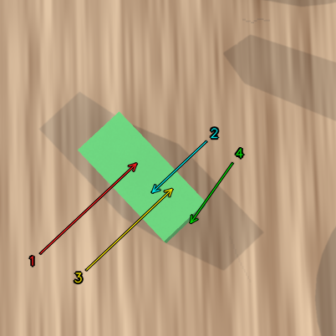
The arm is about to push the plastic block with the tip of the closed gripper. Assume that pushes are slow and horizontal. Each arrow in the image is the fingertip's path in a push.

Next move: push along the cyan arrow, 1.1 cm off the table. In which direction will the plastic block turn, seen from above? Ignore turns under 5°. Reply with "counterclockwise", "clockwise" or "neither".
clockwise
